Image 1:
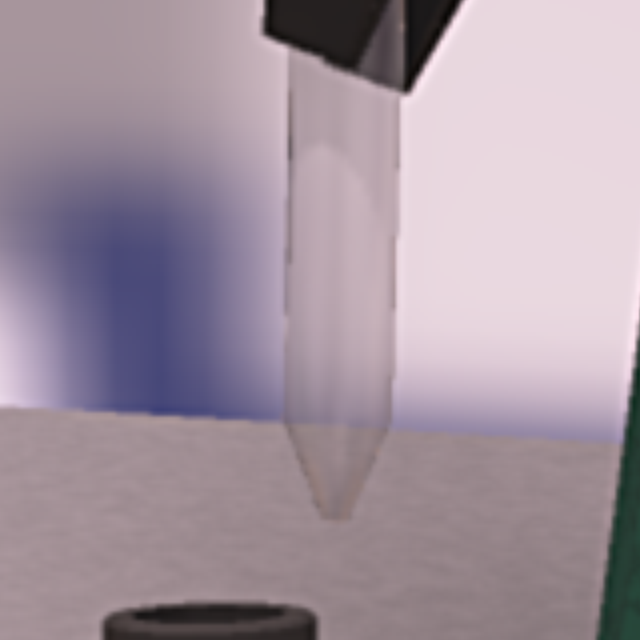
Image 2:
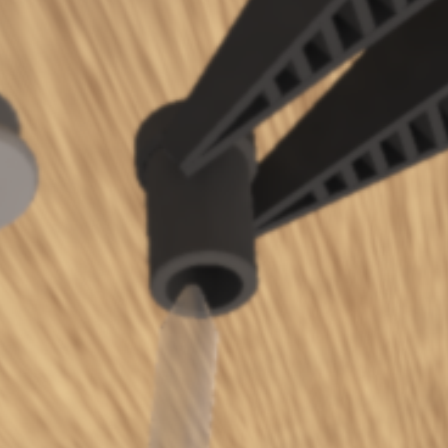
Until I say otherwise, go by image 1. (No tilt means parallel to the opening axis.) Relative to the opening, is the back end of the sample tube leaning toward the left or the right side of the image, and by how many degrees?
Toward the right side, 2 degrees
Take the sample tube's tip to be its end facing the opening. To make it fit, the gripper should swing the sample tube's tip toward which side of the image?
Right
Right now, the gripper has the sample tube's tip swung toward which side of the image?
Left
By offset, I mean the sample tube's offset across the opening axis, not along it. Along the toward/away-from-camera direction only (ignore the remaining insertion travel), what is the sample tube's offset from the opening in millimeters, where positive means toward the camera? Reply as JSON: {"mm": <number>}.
{"mm": 1.4}
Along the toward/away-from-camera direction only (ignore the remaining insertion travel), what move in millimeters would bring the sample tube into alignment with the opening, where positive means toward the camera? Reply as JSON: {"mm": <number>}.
{"mm": -1.4}
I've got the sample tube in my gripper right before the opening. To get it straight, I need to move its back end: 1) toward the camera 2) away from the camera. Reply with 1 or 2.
1
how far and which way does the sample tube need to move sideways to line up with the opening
10.0 mm left
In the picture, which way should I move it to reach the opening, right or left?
left
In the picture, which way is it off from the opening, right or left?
right
